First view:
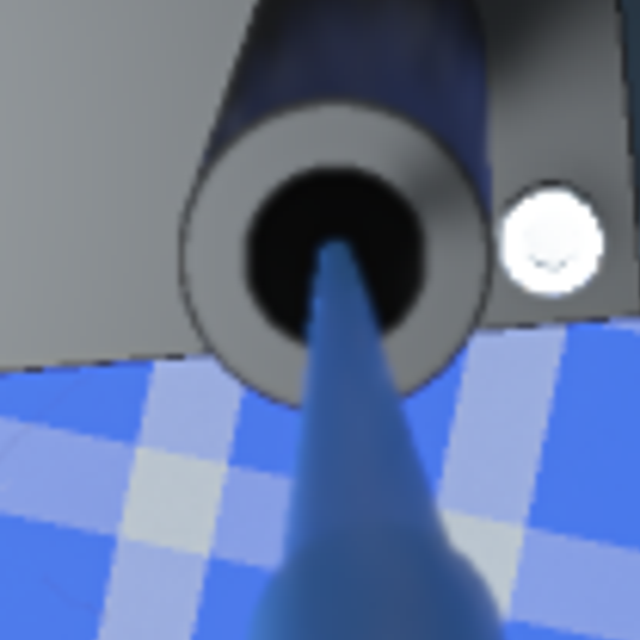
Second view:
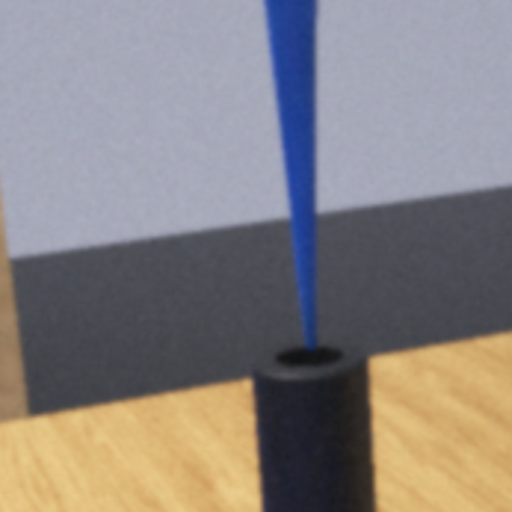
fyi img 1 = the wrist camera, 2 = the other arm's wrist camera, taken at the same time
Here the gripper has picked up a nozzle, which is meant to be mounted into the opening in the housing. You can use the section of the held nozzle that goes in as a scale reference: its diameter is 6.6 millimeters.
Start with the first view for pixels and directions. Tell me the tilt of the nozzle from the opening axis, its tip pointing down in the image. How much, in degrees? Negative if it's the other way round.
-1
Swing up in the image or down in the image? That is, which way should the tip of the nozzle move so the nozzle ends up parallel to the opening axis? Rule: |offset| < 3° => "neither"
neither
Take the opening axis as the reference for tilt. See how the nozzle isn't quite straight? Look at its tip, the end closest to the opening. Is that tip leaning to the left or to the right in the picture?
Left
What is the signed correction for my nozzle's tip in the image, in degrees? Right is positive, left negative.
4°
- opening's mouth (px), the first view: (335, 258)
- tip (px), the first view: (335, 256)
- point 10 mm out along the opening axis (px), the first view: (327, 314)
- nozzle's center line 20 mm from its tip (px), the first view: (349, 389)
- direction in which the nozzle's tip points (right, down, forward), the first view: [-0.06, -0.02, 1.00]
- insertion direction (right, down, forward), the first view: [0.00, 0.00, 1.00]
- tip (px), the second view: (311, 346)
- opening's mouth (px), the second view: (309, 356)
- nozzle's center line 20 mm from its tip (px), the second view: (301, 185)
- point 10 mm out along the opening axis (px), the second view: (304, 276)
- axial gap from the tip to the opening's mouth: 1.2 mm
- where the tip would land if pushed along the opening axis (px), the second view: (312, 356)
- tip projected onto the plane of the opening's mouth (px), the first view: (336, 250)
